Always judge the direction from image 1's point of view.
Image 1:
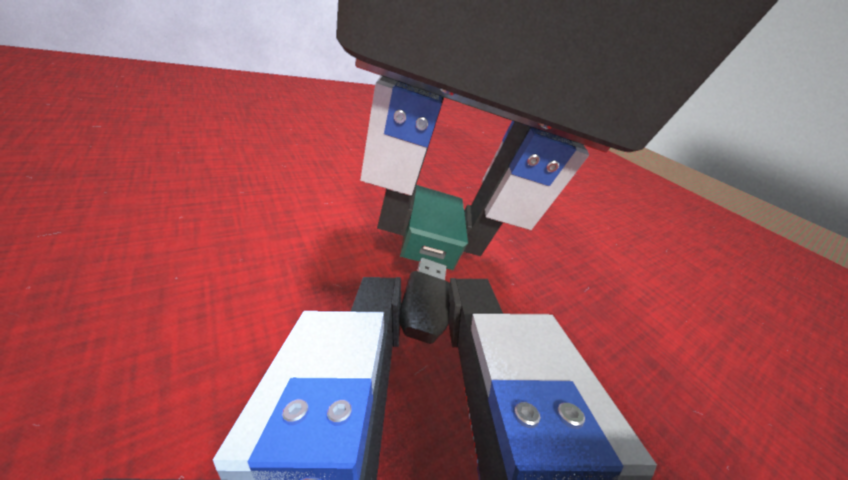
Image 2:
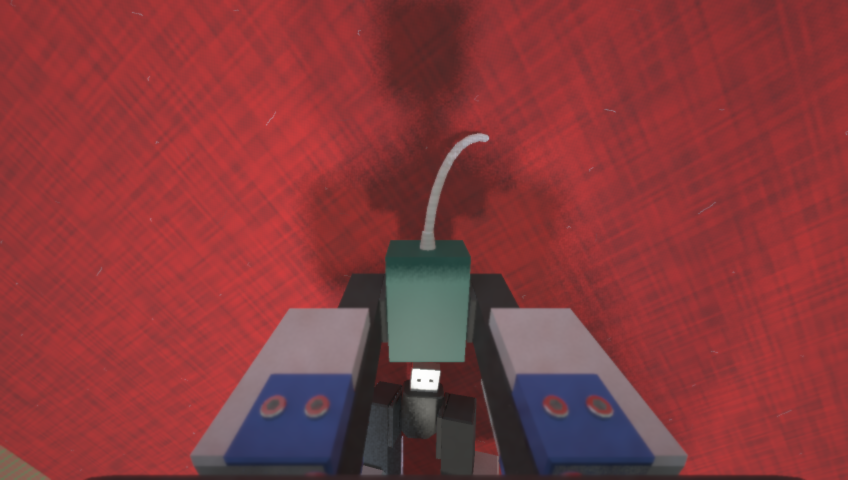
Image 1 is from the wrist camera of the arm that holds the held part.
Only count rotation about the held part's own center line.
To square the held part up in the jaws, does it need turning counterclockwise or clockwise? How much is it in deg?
counterclockwise, 17°
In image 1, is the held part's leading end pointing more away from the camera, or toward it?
away
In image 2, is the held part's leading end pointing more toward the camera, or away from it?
toward
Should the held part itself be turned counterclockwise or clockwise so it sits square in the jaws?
counterclockwise
